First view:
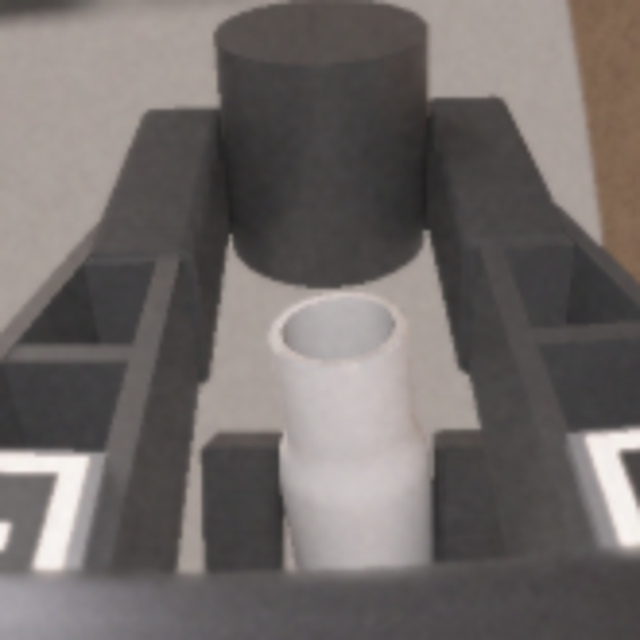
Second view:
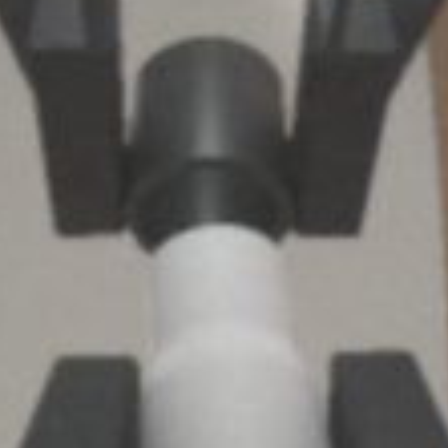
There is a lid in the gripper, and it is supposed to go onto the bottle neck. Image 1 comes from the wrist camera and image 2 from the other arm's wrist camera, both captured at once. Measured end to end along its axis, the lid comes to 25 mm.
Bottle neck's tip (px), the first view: (338, 327)
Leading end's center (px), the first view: (328, 236)
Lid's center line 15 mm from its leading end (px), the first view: (324, 115)
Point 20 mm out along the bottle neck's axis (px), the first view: (320, 173)
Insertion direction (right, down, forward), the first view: [0.09, 0.91, 0.41]
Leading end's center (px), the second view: (208, 218)
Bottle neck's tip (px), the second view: (215, 272)
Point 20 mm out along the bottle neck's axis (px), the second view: (203, 164)
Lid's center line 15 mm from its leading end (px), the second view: (208, 140)
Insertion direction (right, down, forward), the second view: [0.10, 0.84, -0.53]
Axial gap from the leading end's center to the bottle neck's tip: 11 mm
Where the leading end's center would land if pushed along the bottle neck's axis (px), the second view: (215, 282)
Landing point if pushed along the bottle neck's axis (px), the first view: (338, 318)

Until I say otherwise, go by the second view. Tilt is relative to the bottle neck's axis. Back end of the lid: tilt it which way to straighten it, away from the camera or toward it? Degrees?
Away from the camera, 3°

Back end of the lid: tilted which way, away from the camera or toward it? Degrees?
Toward the camera, 3°

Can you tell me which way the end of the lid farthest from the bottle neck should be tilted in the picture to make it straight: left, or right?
Left

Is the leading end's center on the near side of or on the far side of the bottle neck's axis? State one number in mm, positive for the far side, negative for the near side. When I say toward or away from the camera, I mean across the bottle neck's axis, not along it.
2

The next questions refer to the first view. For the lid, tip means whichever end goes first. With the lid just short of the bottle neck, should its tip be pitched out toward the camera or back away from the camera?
Out toward the camera

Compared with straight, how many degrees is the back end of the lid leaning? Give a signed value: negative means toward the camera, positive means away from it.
-3°
